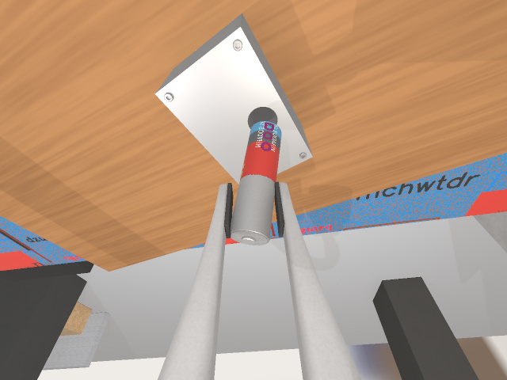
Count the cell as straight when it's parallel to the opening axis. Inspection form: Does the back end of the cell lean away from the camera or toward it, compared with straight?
The back end leans 13.5° away from the camera.
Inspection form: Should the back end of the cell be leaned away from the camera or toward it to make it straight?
The back end should be leaned 13.5° toward the camera.
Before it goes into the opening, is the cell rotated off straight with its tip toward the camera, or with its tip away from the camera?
It's rotated with its tip toward the camera.
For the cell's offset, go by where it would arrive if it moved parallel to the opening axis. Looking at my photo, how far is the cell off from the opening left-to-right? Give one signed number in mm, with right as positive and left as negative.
+1.3 mm
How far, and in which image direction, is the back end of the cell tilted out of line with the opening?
11.1° to the left
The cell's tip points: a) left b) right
b
